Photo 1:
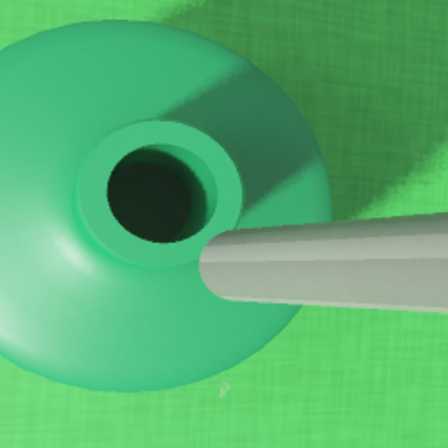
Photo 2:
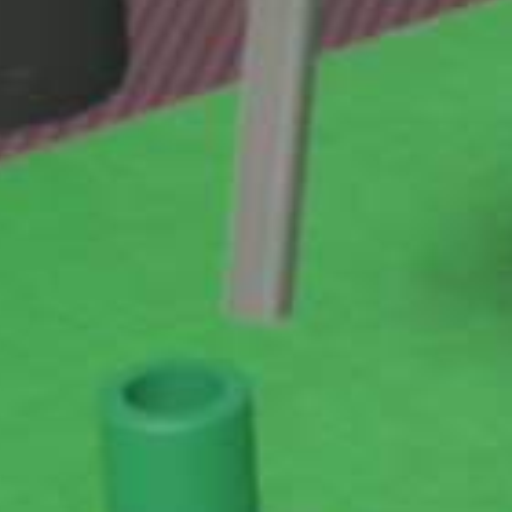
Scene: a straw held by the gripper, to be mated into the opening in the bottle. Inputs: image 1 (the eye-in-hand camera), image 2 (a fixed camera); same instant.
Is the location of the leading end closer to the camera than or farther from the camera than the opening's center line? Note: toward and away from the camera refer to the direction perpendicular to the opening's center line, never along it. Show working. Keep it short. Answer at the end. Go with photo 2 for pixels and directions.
Leading end at [256, 308], opening at [173, 390]
Gap along the axis ≈ 12.1 mm
Pushed straight in, it lands at [262, 396]
Its miss has a component of 13.1 px closer to the camera
Scale that way ≈ 3.76 px/mm
Offset = 13.1 / 3.76 = 3.5 mm
=> closer

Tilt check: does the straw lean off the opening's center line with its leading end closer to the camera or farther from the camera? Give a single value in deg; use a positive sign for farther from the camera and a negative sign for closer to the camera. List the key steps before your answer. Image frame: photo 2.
If it were straight, the straw would be seen about 64° from end-on
It's seen about 71° from end-on
Its back end leans 71 - 64 = 7° farther from the camera, so its leading end points closer to the camera
=> -7
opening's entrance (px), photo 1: [163, 193]
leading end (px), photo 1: [236, 265]
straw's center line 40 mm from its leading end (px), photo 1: [392, 263]
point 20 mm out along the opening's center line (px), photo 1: [181, 183]
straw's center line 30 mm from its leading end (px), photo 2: [278, 73]
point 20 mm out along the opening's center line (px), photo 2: [162, 244]
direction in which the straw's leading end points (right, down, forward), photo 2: [-0.10, 0.96, 0.27]
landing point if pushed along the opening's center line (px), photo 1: [222, 264]

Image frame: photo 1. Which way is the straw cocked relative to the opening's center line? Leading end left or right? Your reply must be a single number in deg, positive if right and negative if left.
-11
